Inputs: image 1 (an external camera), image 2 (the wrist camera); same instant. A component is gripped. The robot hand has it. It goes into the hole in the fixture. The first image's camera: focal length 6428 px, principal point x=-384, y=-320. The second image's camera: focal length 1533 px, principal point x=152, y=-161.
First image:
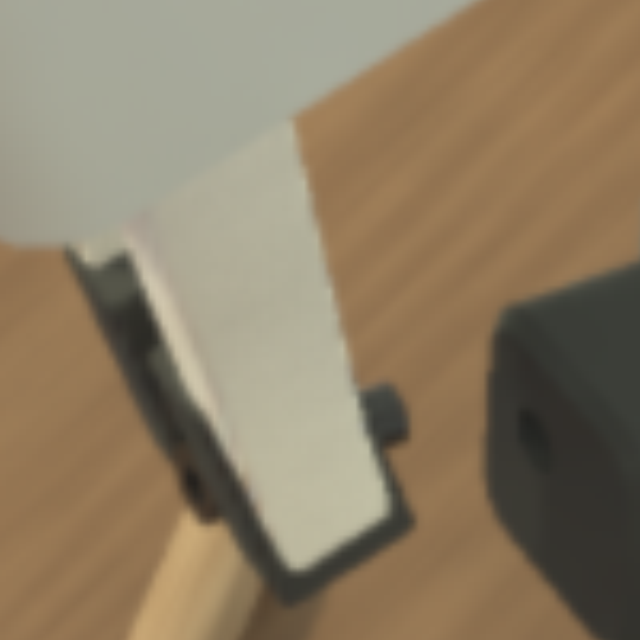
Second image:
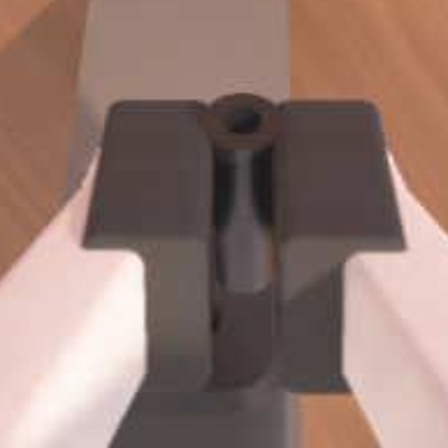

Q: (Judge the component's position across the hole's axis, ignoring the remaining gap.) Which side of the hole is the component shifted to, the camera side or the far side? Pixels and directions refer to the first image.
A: The far side, 1 mm.
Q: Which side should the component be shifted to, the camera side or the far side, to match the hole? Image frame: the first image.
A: The camera side, 1 mm.
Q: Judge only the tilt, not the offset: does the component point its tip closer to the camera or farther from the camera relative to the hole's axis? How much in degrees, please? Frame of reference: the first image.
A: closer, 1 deg
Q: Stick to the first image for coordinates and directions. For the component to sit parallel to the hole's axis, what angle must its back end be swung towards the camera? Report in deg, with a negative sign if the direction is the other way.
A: +1
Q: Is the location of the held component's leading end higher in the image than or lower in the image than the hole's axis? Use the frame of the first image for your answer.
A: higher
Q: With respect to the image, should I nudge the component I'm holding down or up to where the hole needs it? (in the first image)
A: down
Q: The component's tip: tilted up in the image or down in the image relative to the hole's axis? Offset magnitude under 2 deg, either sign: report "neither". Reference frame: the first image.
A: neither
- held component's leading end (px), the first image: x=394, y=412
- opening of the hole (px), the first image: x=534, y=441
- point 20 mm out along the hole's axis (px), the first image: x=356, y=504
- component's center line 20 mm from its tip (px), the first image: x=214, y=477
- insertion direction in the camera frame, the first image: [0.91, -0.27, 0.31]
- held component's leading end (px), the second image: x=243, y=271
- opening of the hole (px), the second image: x=193, y=316
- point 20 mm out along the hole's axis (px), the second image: x=188, y=194
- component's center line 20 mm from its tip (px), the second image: x=242, y=137
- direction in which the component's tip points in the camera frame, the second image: [0.04, 0.84, 0.54]
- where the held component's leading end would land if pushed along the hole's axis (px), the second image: x=244, y=345
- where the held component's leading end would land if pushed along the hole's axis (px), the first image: x=505, y=373
